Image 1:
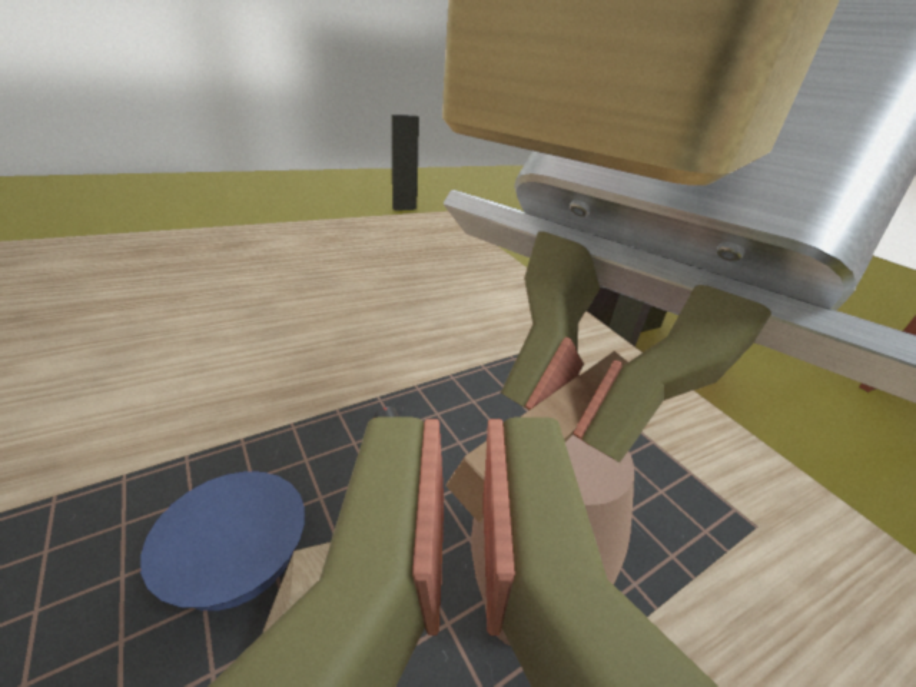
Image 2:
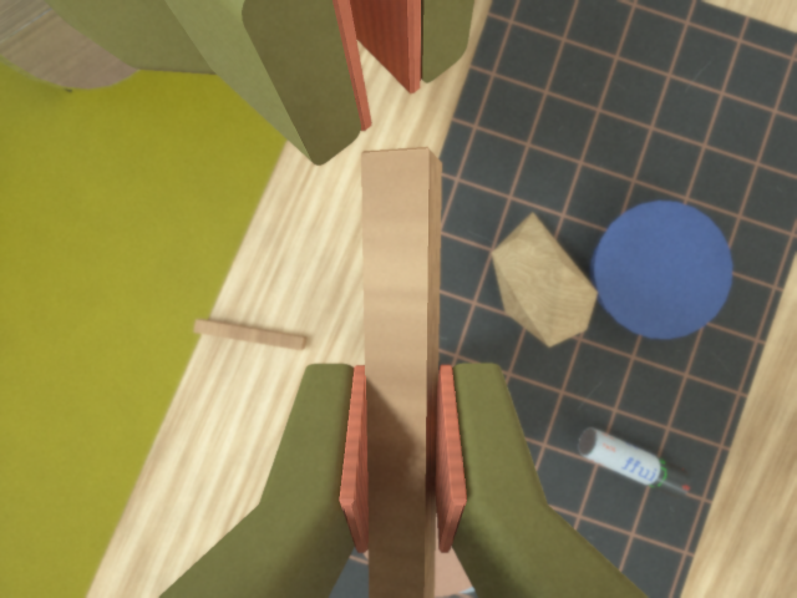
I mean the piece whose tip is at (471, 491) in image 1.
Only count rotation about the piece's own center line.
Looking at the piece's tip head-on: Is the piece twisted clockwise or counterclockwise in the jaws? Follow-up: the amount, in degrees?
Clockwise, 16°
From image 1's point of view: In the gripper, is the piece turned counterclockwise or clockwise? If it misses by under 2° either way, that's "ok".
Clockwise
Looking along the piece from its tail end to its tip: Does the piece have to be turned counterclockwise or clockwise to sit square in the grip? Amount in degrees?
Clockwise, 16°
